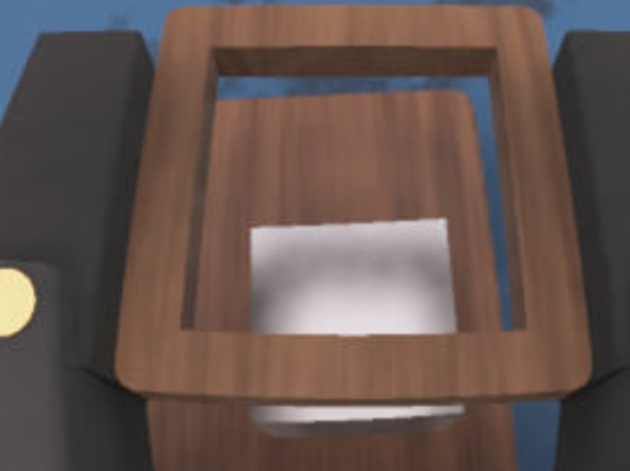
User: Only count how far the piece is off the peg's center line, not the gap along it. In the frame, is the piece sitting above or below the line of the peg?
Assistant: Above
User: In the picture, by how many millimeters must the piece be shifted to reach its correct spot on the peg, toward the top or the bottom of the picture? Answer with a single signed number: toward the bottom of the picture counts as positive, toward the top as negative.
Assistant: +2.6 mm
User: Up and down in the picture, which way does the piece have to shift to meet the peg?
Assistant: Down
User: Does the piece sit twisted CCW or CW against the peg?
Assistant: It sits twisted 3° CW.
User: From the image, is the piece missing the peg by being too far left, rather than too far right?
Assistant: No
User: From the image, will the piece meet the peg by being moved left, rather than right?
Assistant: Yes
